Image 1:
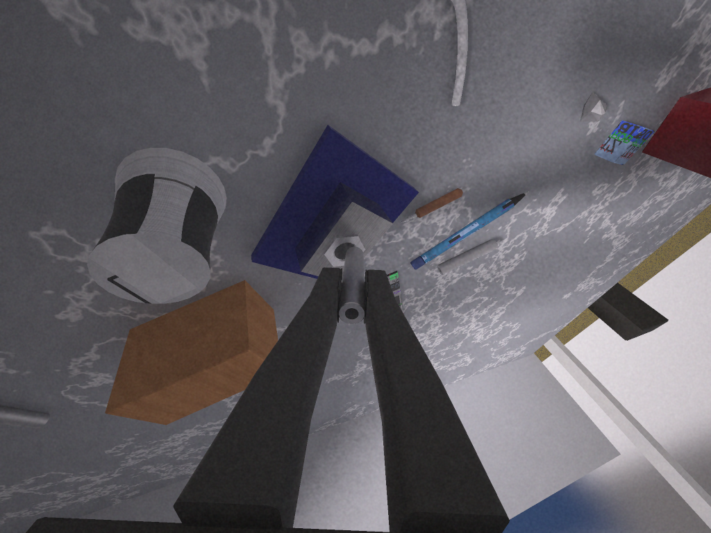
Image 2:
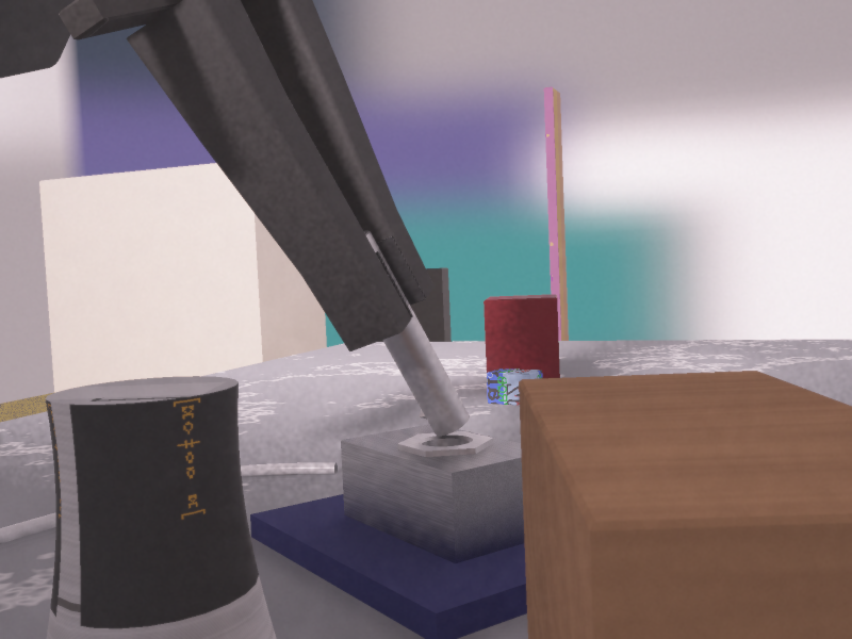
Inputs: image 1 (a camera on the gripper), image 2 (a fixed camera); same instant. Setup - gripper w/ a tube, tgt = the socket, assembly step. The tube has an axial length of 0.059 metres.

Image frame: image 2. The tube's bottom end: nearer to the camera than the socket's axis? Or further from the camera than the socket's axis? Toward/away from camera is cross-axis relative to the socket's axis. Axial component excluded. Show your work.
Image 2: tip at (452, 424), socket at (445, 440)
Image 1: tip at (354, 255), socket at (345, 252)
Let g be the gap along the axis, d the offset away from image 2's camera, and s the offset to the right in image 2
s ≈ 2.0 mm
In image 2 it looks 4.5 mm out along the axis: 0.98 g + 0.21 d = 4.5
In image 1 it looks 4.4 mm across the axis (right is positive): 1.0 d - 0.01 s = 4.4
Solving: g = 3.6 mm, d = 4.4 mm
Answer: Further

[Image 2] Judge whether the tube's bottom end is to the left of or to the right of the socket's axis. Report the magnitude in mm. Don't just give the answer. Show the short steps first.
Tip at (452, 424), socket at (445, 440)
Gap along the axis ≈ 3.6 mm
Pushed straight in, it lands at (452, 437)
Its miss has a component of 7.0 px to the right
Scale that way ≈ 3.59 px/mm
Offset = 7.0 / 3.59 = 1.9 mm
Answer: Right, 1.9 mm

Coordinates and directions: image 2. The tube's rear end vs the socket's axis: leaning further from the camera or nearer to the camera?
Nearer

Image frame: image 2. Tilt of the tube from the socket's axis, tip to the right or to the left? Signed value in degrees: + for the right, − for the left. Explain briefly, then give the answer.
Tip at (452, 424)
20 mm back along its center line: (419, 364)
If it were straight, that would be at (448, 353)
The difference has a component of 29.8 px to the left
At about 3.61 px/mm, that's 29.8 / 3.61 = 8.3 mm
Its rear end leans asin(8.3 / 20) = 25° that way, so its tip points to the right
Answer: 25
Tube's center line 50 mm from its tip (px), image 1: (352, 301)
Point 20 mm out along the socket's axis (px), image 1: (355, 275)
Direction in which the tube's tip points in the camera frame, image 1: [0.02, -0.44, 0.90]
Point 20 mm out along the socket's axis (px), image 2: (442, 368)
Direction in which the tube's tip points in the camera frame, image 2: [0.46, 0.85, 0.26]
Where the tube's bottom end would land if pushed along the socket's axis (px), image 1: (352, 251)

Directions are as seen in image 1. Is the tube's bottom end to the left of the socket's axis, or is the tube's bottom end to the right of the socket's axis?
Right

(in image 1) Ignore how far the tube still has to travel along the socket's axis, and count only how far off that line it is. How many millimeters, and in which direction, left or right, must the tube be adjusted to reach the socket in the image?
4.4 mm, left
